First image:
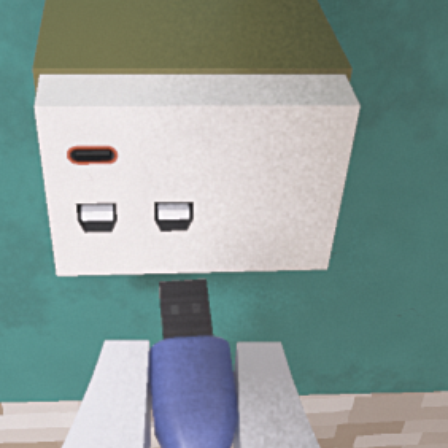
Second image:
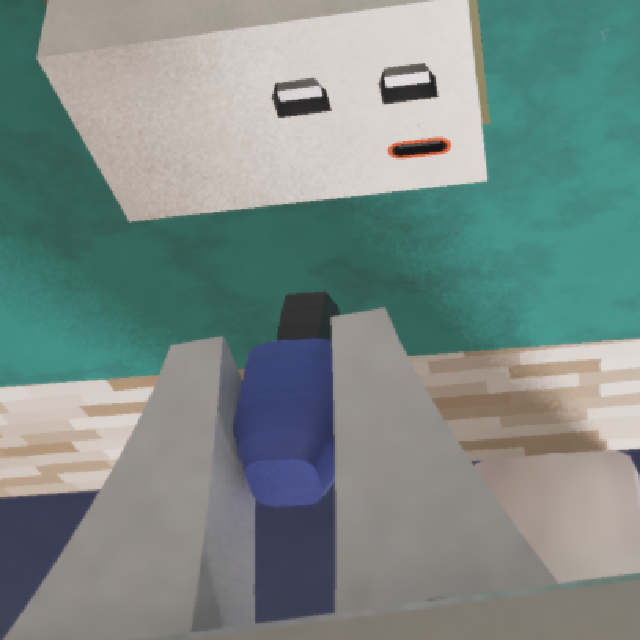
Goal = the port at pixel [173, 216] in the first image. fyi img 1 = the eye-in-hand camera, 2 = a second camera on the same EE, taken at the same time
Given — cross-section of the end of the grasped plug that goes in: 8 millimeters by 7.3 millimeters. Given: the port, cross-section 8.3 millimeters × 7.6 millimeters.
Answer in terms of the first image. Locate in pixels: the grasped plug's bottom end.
(182, 290)
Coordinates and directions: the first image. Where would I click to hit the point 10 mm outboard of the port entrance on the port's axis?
(176, 246)
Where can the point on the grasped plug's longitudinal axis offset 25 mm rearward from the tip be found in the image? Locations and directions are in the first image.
(196, 428)
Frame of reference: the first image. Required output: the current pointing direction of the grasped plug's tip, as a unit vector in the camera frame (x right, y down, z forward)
[-0.10, -0.88, 0.47]
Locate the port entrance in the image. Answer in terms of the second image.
(299, 97)
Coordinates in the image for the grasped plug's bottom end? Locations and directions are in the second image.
(310, 311)
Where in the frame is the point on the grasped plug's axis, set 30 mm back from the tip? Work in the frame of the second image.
(284, 479)
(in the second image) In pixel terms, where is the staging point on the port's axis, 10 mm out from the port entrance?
(298, 149)
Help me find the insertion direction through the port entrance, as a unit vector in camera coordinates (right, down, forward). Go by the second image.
[0.02, -0.83, 0.55]
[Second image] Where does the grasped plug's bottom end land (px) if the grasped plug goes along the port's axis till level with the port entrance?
(313, 131)
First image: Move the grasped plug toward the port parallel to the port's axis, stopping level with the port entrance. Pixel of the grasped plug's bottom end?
(172, 184)
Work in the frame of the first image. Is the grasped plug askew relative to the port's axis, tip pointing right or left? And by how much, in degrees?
left, 0.5°
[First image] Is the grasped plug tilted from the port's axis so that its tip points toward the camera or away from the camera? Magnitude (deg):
toward, 17.6°
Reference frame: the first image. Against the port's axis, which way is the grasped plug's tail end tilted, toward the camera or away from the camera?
away
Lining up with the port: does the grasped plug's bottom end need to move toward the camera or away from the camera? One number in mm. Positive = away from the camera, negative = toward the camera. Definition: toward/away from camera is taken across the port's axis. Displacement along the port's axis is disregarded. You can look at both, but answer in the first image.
7.9
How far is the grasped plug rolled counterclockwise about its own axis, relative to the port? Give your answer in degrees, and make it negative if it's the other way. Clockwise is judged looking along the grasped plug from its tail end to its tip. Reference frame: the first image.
1.1
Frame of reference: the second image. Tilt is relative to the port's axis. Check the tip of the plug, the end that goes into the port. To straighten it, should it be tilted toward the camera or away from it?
Toward the camera
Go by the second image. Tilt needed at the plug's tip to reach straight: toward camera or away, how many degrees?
Toward, 16.8°
